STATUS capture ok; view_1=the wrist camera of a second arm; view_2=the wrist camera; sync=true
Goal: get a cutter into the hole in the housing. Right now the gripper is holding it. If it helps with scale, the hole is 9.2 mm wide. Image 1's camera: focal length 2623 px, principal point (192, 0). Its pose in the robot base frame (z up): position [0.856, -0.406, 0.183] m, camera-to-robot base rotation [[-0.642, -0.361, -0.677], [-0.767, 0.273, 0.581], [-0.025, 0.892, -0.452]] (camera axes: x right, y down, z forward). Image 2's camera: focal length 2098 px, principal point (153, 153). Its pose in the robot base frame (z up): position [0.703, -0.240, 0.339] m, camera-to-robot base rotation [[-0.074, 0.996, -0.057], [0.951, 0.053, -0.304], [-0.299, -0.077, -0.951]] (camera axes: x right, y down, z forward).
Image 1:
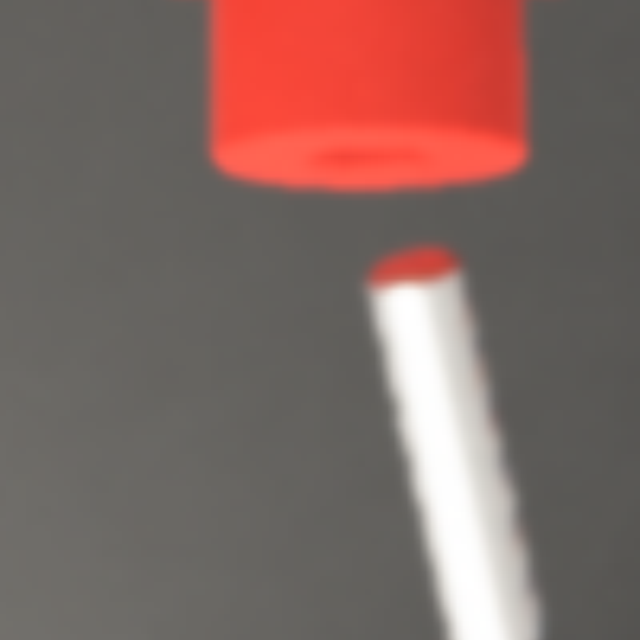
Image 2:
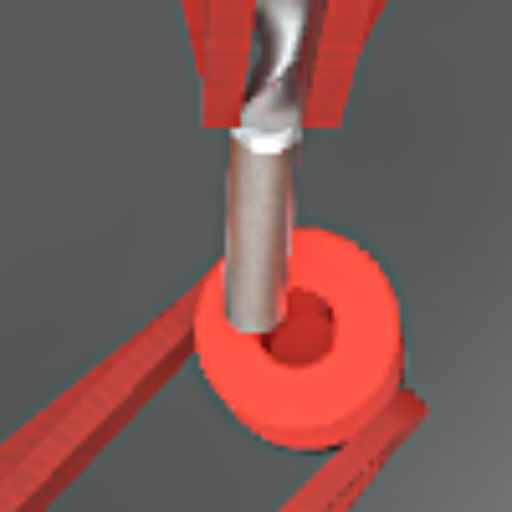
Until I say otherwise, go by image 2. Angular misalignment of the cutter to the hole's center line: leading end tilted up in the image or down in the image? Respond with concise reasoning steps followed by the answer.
Leading end at (253, 312)
30 mm back along its center line: (266, 130)
If it were straight, that would be at (221, 253)
The difference has a component of 130.4 px up in the image
At about 9.73 px/mm, that's 130.4 / 9.73 = 13.4 mm
Its tail end leans asin(13.4 / 30) = 27° that way, so its leading end points down in the image
Final answer: Down

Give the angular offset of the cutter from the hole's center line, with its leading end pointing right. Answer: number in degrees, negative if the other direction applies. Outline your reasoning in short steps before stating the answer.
Leading end at (253, 312)
30 mm back along its center line: (266, 130)
If it were straight, that would be at (221, 253)
The difference has a component of 42.4 px right
At about 10.01 px/mm, that's 42.4 / 10.01 = 4.2 mm
Its tail end leans asin(4.2 / 30) = 8° that way, so its leading end points left
Final answer: -8
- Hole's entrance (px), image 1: (370, 160)
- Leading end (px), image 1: (412, 263)
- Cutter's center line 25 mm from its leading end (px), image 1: (482, 569)
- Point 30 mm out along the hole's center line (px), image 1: (376, 563)
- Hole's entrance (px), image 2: (295, 325)
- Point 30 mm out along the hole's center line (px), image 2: (271, 270)
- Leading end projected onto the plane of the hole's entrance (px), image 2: (260, 326)
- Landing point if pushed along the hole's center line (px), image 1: (410, 154)

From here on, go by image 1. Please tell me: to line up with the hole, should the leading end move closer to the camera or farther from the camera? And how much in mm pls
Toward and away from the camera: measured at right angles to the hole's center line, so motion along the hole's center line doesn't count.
Farther, 2.7 mm

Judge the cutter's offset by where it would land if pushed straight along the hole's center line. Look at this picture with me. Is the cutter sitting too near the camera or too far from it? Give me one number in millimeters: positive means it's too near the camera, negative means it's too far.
+2.7 mm

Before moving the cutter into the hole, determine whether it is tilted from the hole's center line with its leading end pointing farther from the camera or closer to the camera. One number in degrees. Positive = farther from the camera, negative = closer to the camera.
-26

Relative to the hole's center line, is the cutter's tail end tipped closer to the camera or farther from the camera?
Farther
